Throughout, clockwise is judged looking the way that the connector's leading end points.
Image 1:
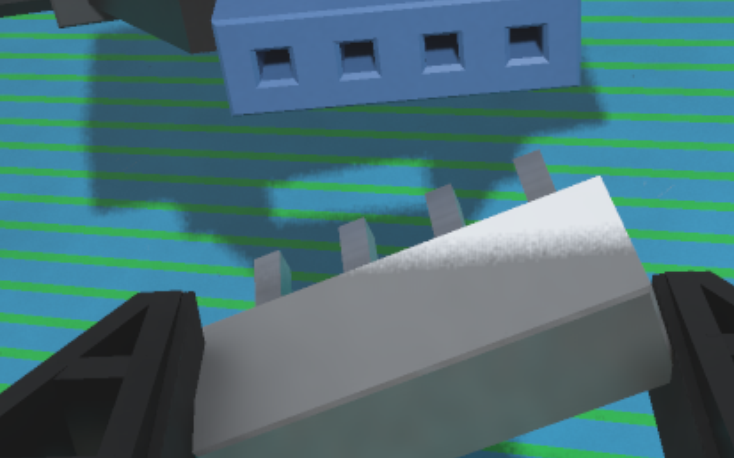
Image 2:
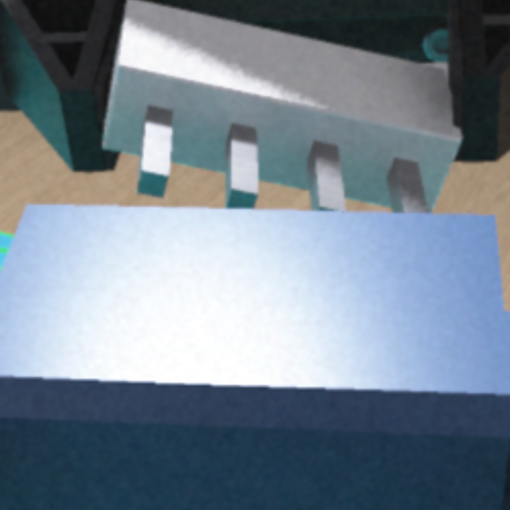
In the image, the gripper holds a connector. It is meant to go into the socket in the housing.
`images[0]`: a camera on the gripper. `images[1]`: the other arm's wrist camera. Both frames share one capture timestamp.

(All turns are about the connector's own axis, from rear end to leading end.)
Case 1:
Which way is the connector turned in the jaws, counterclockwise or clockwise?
counterclockwise
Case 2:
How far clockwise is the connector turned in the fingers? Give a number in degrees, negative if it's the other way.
-19
